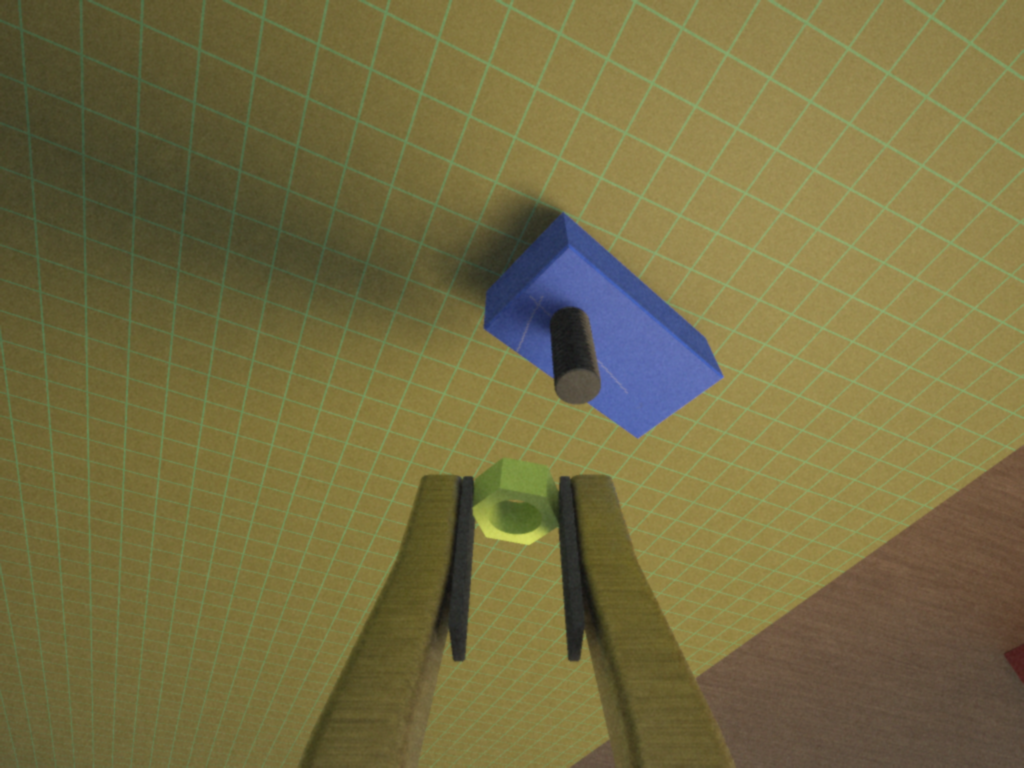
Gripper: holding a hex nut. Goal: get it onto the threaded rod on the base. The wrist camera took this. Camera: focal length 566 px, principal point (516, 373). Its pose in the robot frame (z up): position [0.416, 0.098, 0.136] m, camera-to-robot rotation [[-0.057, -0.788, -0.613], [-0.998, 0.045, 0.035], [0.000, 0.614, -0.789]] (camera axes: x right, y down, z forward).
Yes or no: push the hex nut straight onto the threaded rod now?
No. Tilt the hex nut's rear end 4° to the right, pivoting on its leading end. Move the hex nut 14.0 mm to the right and 17.6 mm toward the viewer. Then guide it straight on.
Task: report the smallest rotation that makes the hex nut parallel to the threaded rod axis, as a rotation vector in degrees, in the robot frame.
[4, 0, 0]
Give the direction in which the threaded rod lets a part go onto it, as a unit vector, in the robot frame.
[0.00, 0.00, -1.00]
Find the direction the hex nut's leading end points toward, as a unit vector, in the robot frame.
[-0.01, -0.07, -1.00]
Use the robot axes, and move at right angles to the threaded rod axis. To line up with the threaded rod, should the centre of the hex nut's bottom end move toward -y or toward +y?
-y
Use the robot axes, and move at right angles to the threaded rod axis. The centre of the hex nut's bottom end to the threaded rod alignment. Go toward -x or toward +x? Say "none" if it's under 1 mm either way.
+x
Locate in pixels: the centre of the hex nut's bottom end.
(517, 485)
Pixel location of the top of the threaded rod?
(578, 387)
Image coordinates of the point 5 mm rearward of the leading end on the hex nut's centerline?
(516, 504)
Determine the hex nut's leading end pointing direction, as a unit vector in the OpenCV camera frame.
[0.07, -0.61, 0.79]
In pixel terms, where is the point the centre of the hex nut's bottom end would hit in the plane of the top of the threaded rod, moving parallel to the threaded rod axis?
(517, 451)
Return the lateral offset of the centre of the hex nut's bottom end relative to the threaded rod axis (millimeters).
22.5
